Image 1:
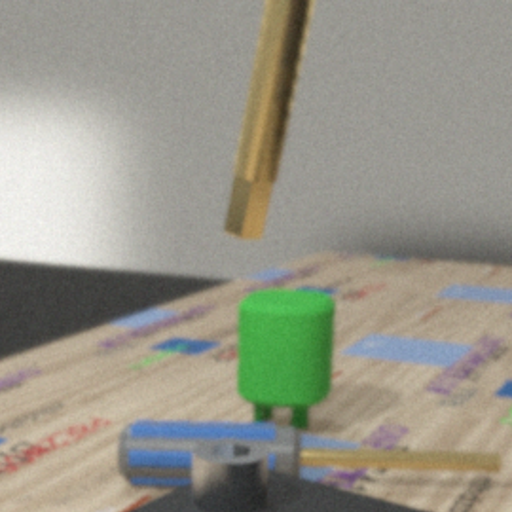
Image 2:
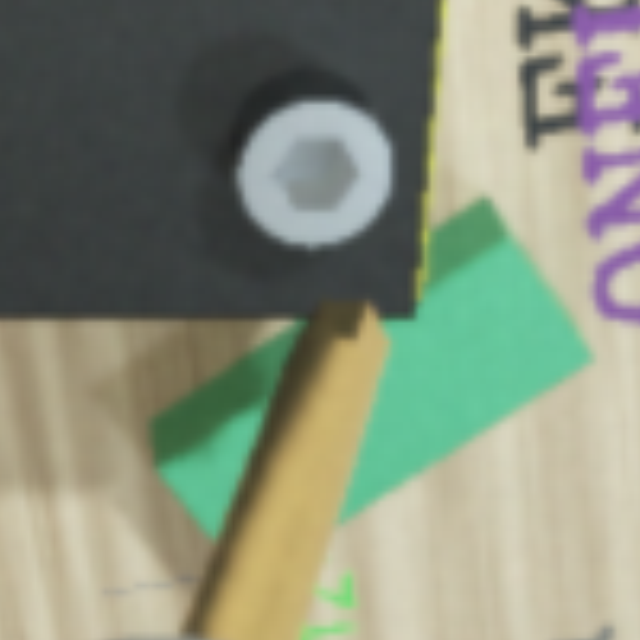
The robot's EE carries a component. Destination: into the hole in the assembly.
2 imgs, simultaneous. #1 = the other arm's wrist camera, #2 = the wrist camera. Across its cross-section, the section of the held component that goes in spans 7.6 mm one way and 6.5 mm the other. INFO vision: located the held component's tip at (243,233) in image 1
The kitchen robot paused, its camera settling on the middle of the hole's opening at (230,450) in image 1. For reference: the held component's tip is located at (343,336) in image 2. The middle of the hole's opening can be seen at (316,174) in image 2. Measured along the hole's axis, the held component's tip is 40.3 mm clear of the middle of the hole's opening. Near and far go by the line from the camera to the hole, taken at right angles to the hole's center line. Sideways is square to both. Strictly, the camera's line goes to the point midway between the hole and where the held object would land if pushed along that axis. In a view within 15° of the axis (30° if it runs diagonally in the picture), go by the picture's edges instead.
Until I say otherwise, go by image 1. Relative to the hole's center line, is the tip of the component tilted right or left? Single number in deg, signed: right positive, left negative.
-10.3
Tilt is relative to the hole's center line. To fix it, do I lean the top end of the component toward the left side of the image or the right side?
Left side
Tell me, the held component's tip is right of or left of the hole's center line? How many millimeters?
right, 1.7 mm
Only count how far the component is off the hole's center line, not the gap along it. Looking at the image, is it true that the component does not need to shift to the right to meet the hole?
Yes
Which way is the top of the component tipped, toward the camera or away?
toward
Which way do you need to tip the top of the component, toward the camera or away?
away
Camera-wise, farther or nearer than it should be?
Nearer
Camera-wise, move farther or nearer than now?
Farther
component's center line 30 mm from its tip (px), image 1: (280,49)
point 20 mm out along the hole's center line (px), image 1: (231,346)
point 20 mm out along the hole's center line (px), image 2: (342,252)
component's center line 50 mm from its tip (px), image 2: (253,599)
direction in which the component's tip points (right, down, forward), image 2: [0.24, -0.42, 0.87]
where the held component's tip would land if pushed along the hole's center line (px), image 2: (289,168)
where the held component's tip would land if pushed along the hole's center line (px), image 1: (239,454)
